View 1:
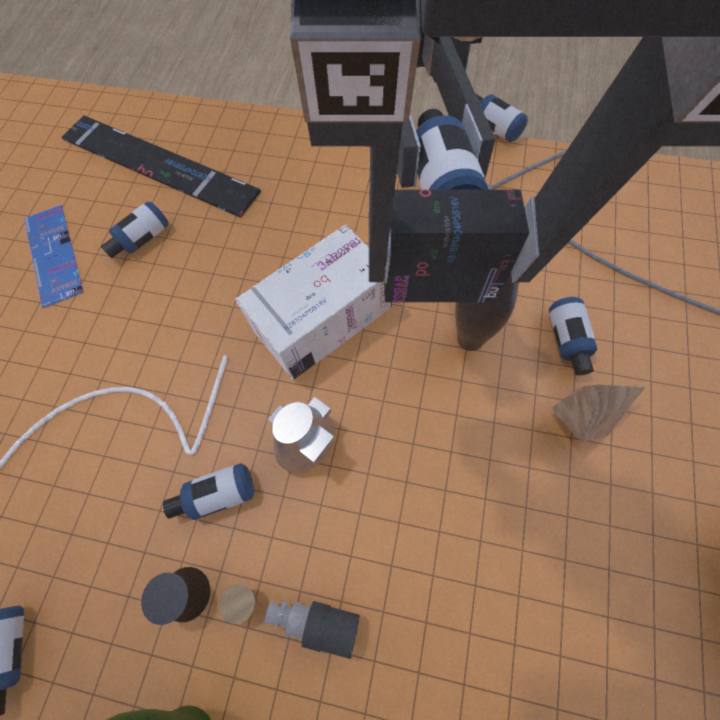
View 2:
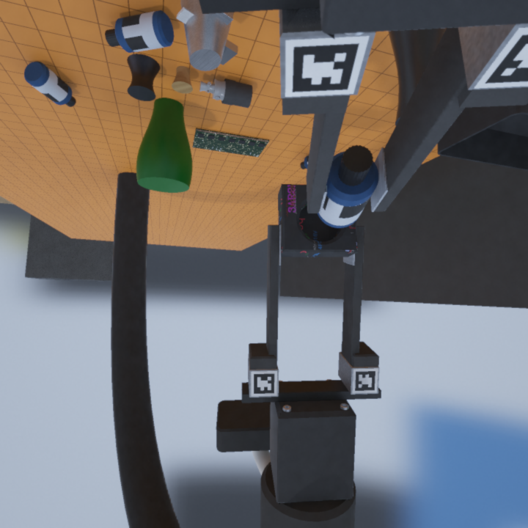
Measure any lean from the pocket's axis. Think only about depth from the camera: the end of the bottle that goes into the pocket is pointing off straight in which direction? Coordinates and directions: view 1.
Toward the camera
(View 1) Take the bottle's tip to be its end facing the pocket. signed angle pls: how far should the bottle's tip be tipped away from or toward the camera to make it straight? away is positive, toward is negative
+2°
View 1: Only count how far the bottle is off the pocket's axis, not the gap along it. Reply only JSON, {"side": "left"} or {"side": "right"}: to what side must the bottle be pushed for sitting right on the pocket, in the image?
{"side": "left"}
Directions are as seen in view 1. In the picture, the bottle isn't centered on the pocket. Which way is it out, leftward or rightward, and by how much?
Rightward, 4.8 mm
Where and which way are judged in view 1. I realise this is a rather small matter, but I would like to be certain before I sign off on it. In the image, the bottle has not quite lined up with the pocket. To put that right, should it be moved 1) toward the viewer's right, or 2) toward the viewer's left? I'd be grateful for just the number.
2
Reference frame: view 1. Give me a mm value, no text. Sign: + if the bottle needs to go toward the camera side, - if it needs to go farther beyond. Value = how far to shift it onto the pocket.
3.8
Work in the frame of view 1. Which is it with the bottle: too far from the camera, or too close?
Too far from the camera, 3.8 mm.
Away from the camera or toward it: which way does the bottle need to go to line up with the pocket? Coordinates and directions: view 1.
toward
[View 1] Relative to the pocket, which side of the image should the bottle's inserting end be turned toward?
Left
